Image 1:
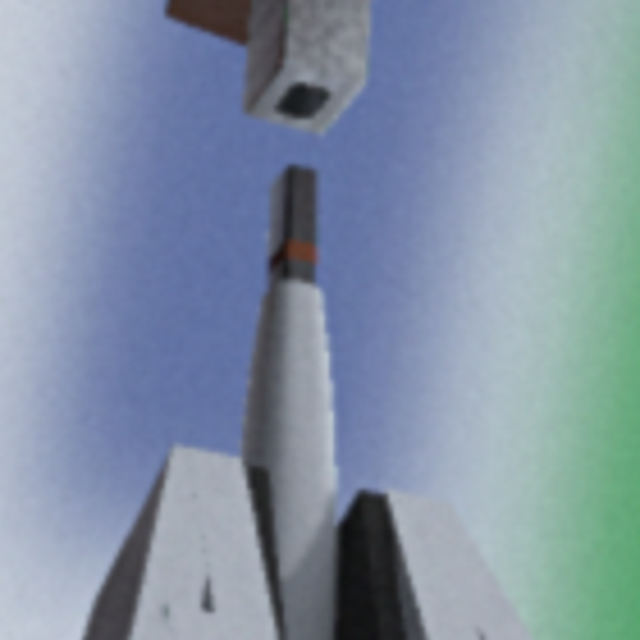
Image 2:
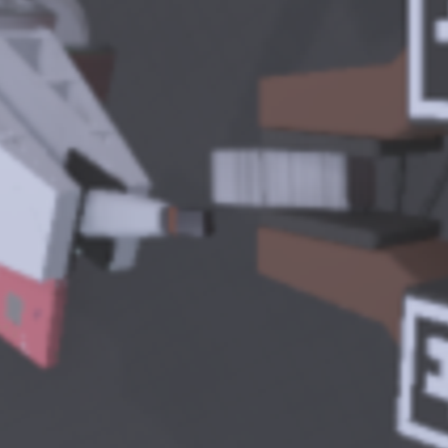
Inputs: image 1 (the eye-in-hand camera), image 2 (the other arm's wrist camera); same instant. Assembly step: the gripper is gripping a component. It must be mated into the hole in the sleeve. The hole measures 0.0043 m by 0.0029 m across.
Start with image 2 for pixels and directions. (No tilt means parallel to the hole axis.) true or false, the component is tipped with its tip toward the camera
false
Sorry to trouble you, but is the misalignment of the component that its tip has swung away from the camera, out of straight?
Yes
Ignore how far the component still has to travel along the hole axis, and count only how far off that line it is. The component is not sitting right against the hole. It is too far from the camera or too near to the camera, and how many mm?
Too near to the camera, by 1.3 mm.
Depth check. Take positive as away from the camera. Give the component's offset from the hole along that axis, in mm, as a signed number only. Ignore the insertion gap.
-1.3
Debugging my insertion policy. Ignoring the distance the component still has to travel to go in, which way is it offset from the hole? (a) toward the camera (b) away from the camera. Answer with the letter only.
a
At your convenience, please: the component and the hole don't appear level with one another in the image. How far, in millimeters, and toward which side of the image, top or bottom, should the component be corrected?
Toward the top, 6.8 mm
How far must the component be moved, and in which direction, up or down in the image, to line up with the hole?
6.8 mm up
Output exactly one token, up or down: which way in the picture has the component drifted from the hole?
down
